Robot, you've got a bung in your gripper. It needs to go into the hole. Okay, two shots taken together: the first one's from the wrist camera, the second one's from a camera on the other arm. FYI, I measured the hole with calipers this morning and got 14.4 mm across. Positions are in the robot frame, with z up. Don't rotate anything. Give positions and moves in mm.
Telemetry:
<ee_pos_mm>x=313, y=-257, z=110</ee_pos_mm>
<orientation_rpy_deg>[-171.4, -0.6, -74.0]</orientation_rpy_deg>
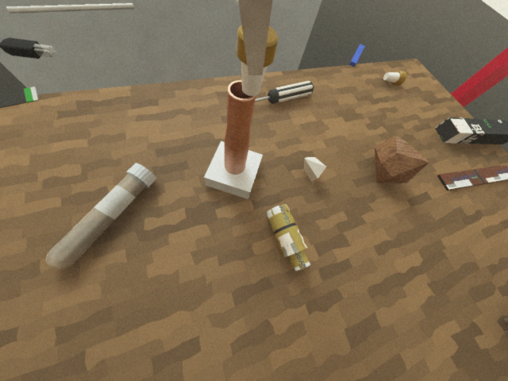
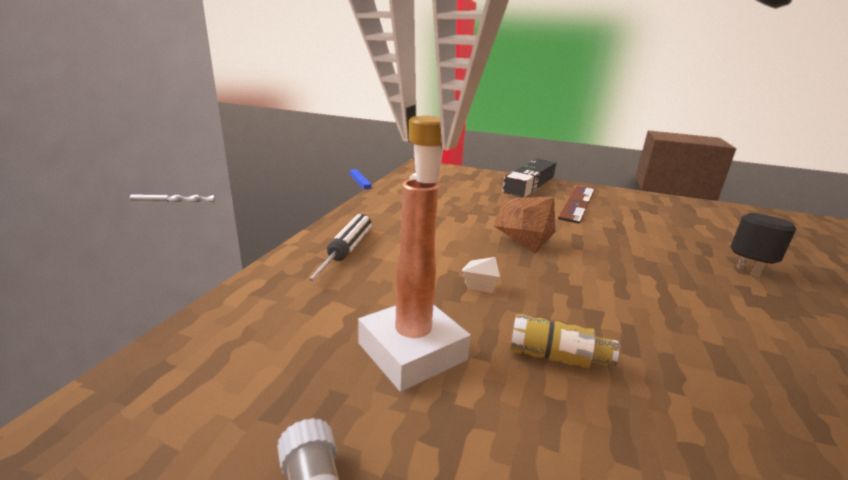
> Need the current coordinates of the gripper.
x=313, y=-257, z=110
